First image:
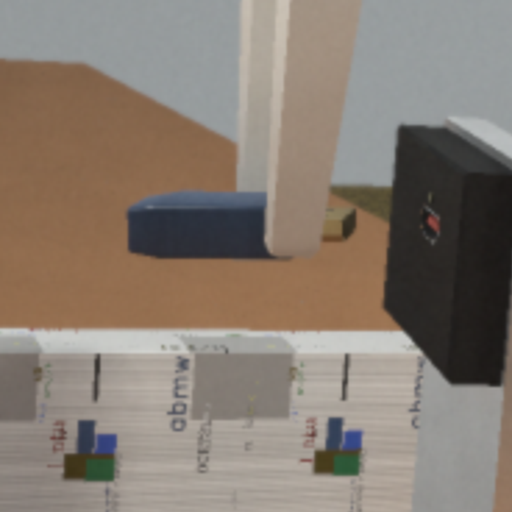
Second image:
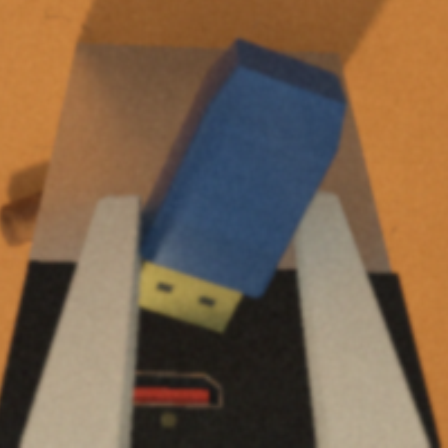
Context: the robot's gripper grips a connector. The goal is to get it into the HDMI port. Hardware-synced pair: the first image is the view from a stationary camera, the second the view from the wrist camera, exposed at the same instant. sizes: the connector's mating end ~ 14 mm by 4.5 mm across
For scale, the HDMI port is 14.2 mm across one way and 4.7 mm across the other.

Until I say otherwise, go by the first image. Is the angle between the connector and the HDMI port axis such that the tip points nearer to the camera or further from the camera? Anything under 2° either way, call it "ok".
Nearer
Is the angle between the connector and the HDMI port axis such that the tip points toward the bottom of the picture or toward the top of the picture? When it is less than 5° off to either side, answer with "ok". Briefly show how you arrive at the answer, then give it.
Tip at (350, 225)
30 mm back along its center line: (188, 224)
If it were straight, that would be at (184, 218)
The difference has a component of 6.5 px toward the bottom of the picture
At about 5.47 px/mm, that's 6.5 / 5.47 = 1.2 mm
Its rear end leans asin(1.2 / 30) = 2° that way, so its tip points toward the top of the picture
So: ok
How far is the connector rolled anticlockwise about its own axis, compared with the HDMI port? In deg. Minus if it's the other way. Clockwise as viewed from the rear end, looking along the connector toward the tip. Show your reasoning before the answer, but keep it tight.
Across its tip, its midline runs from (349, 213) to (350, 237)
Matched to the HDMI port, that would run from (349, 213) to (350, 237)
So it's rolled about 0°
So: 0
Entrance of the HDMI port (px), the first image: (429, 224)
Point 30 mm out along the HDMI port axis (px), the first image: (268, 217)
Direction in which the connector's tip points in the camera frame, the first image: [1.00, 0.01, -0.01]
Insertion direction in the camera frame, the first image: [0.94, 0.04, 0.34]
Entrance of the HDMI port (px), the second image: (169, 389)
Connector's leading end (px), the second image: (174, 306)
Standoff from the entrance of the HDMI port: 14.9 mm
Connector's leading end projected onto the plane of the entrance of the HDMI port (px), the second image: (170, 383)
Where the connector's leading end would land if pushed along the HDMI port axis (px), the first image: (429, 229)
